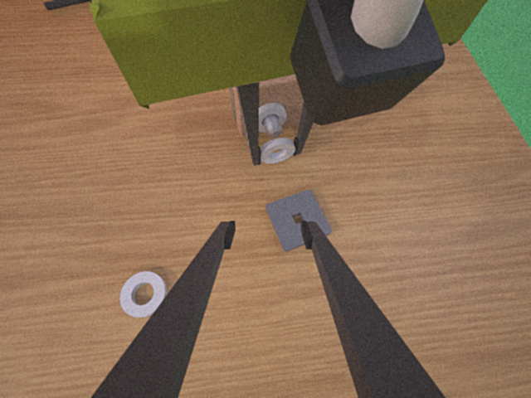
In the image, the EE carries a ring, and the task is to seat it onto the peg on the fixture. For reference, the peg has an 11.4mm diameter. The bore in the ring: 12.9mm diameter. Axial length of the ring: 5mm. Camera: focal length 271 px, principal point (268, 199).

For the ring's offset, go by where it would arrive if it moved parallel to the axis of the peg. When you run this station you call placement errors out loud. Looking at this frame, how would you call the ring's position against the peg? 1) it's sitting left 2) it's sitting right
1
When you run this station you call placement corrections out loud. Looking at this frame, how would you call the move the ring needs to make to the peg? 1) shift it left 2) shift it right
2
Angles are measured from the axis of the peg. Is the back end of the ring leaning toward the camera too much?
No
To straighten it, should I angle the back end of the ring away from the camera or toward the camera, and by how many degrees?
Toward the camera, 4 degrees
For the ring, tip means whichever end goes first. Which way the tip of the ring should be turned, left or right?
It should be turned to the left.
